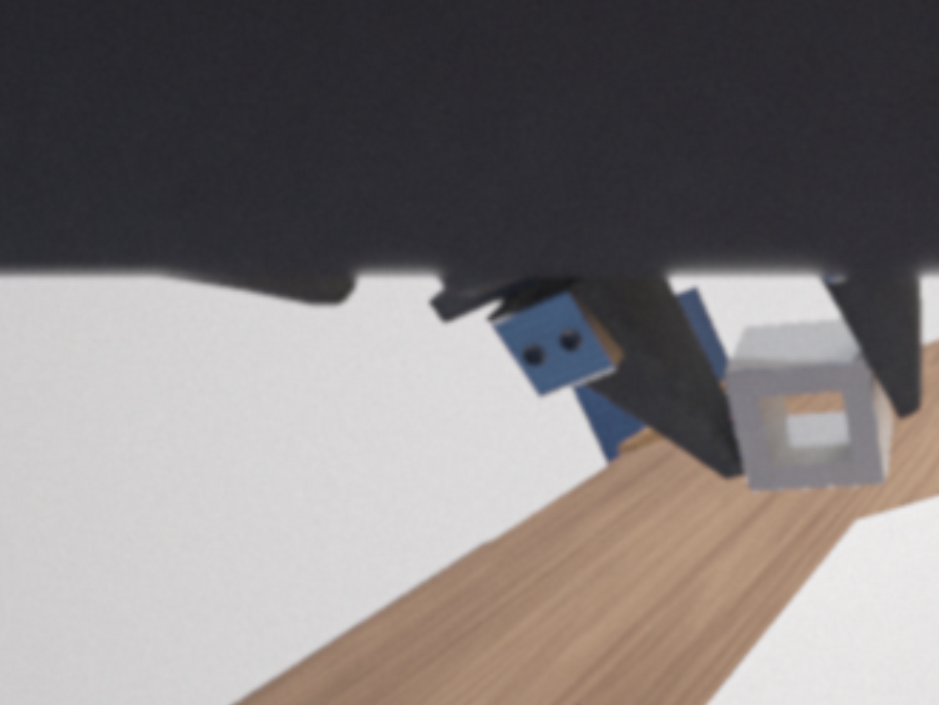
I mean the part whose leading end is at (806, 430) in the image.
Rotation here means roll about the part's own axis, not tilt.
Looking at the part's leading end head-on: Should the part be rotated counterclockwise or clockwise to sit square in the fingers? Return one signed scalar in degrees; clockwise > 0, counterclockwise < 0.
-18
